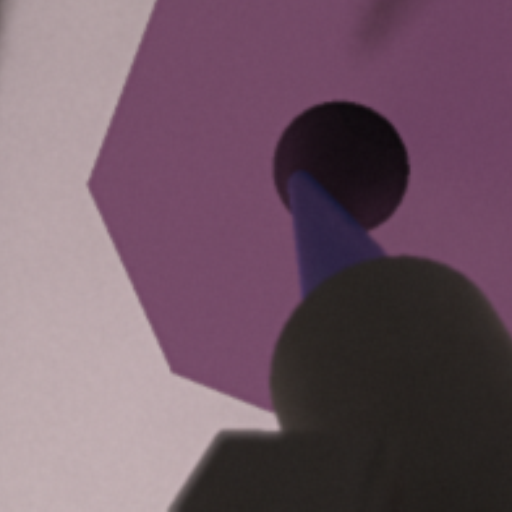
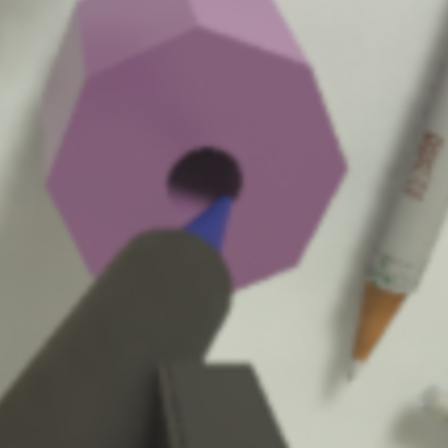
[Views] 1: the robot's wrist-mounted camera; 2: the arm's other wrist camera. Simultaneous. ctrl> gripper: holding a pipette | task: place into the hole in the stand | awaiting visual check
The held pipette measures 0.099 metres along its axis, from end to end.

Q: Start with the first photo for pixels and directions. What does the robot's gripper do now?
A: Tilt the pipette's rear end 19° left and 7° up in the image, pivoting on its leading end. Shift the pipette 2.2 mm right. Then guide it straight in.
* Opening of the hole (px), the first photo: (341, 169)
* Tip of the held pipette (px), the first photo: (300, 182)
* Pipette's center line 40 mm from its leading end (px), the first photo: (408, 409)
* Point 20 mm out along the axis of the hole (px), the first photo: (299, 231)
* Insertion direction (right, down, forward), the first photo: [0.05, -0.06, 1.00]
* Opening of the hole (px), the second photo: (204, 183)
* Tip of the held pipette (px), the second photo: (225, 202)
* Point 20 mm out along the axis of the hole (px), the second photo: (222, 245)
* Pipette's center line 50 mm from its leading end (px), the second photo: (136, 339)
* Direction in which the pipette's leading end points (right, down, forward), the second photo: [0.32, -0.42, 0.85]
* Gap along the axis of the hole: 6.3 mm
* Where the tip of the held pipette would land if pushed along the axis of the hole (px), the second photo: (219, 184)
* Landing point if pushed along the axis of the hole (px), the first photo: (313, 164)
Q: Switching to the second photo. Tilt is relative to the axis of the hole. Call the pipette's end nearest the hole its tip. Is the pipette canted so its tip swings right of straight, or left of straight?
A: Right
